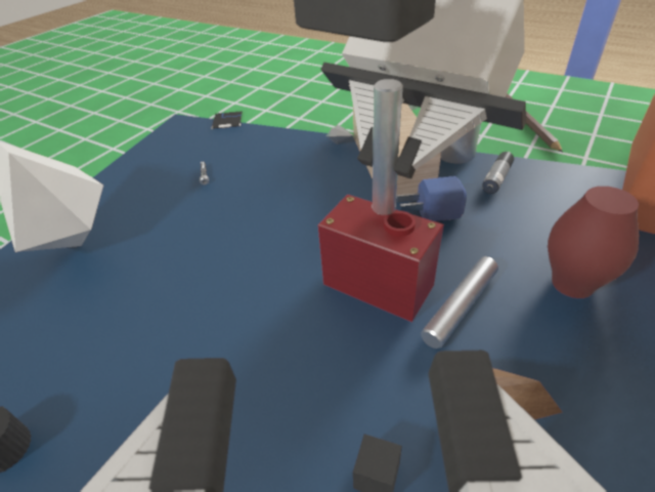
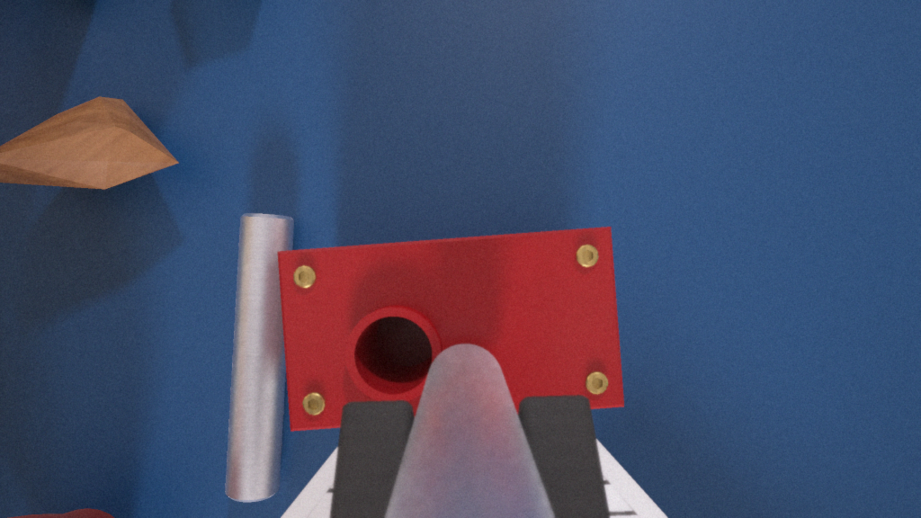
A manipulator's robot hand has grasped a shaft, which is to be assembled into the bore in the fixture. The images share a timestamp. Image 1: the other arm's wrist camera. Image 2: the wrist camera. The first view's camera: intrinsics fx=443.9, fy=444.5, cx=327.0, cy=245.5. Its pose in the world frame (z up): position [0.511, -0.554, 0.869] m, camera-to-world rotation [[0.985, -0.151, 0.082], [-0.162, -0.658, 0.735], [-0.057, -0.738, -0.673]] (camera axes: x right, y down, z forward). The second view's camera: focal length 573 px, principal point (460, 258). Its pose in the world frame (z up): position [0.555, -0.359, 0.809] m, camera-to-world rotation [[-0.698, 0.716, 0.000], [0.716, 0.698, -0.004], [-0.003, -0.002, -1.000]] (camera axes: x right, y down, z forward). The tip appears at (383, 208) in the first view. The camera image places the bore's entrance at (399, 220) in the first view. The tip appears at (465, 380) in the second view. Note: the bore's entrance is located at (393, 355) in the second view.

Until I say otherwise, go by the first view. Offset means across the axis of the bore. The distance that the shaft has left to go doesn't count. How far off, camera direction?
11 mm too far from the camera.
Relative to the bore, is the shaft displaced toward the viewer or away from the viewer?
Away from the viewer
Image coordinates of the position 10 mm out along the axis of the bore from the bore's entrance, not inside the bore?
(400, 207)
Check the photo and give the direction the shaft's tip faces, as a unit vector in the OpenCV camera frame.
[0.06, 0.74, 0.67]
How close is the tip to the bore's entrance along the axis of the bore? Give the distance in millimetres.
0 mm
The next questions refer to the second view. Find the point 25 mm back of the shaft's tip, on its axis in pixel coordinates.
(466, 416)
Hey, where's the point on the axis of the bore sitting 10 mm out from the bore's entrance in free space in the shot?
(386, 364)
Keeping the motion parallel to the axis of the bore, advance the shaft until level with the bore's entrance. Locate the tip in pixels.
(465, 380)
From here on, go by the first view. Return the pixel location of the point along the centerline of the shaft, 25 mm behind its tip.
(385, 174)
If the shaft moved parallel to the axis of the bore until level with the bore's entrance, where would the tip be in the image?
(383, 208)
